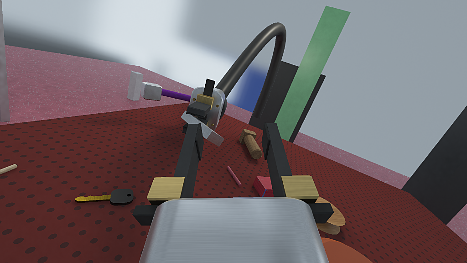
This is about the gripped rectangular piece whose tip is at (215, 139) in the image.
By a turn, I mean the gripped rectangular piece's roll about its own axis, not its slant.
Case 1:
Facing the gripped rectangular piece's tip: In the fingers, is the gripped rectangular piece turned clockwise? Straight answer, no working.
yes

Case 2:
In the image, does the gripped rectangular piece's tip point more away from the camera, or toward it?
toward

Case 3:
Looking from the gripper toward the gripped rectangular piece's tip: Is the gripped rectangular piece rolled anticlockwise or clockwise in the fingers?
anticlockwise
